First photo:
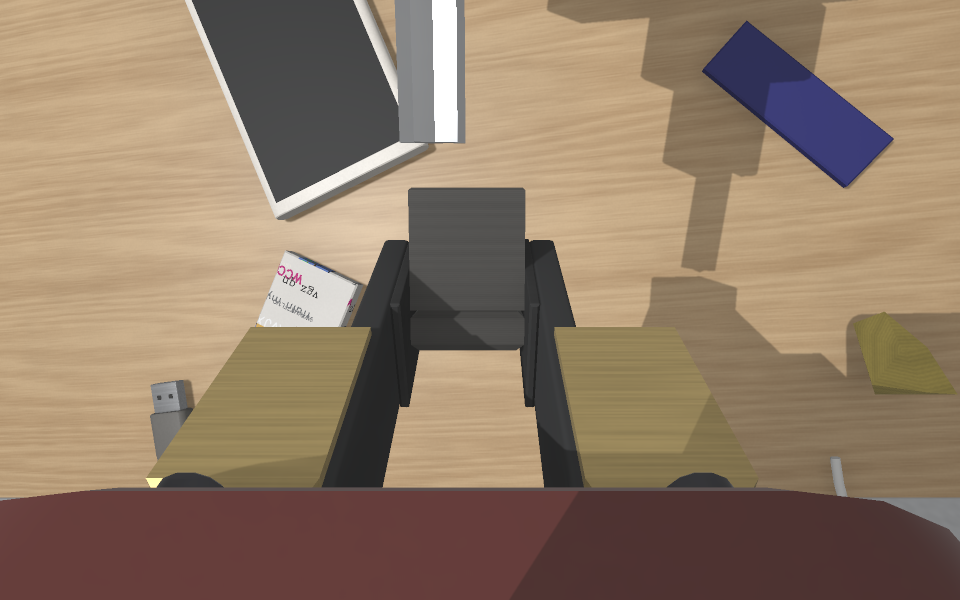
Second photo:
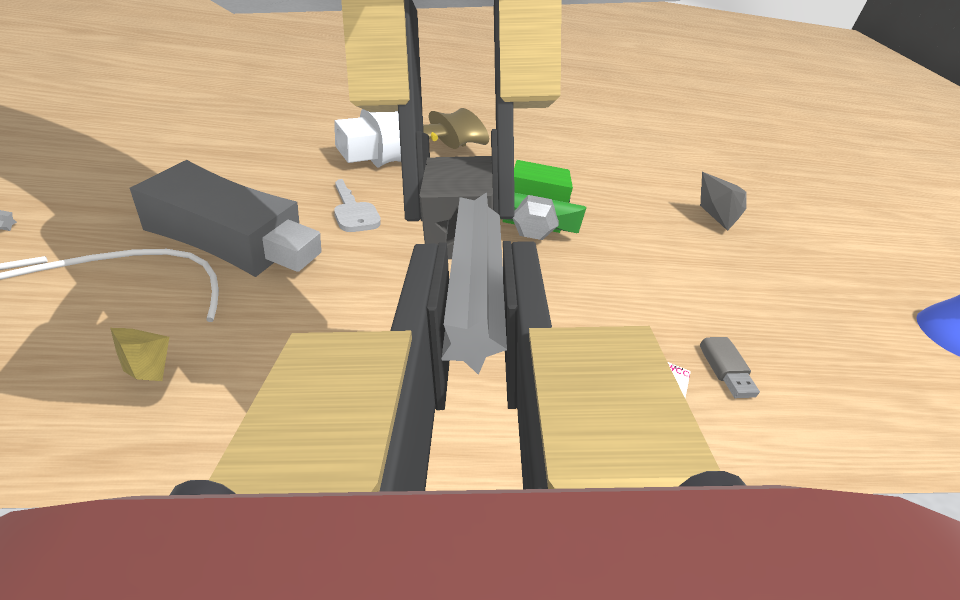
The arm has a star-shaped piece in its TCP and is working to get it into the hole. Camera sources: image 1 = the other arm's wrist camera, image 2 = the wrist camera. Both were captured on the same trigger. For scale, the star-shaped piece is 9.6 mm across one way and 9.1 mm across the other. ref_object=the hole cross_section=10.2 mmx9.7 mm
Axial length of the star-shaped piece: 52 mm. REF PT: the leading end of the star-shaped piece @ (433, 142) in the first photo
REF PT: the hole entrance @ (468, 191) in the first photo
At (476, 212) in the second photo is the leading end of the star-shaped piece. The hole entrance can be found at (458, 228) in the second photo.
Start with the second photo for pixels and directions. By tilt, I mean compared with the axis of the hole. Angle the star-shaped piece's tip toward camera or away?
toward
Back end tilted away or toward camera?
toward
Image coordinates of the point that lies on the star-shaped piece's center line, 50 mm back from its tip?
(471, 337)
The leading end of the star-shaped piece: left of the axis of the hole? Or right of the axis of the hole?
right
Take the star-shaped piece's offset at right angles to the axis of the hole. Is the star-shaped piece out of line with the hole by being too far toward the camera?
Yes
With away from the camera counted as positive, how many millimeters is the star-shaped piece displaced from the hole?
-7.9 mm
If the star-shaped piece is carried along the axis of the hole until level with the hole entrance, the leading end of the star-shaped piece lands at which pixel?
(477, 199)
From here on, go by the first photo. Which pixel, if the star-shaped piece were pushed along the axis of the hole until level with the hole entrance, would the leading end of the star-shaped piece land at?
(434, 188)
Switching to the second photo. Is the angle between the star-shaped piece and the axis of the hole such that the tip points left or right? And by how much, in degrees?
right, 1°
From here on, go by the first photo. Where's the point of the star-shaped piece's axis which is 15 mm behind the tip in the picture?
(431, 27)
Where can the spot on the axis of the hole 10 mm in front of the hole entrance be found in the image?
(468, 126)
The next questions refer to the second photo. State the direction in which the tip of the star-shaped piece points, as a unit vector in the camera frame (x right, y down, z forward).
[0.00, -0.50, 0.87]
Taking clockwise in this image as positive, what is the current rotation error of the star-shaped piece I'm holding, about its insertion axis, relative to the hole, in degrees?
+27°
